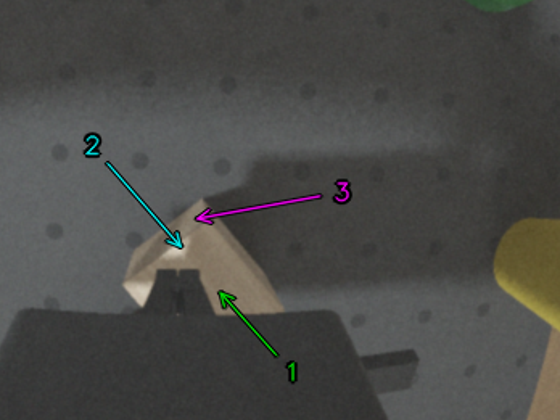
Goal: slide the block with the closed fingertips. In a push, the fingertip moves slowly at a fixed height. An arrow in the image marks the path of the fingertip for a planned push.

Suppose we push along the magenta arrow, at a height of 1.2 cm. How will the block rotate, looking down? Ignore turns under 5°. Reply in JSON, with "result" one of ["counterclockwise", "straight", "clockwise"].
{"result": "counterclockwise"}
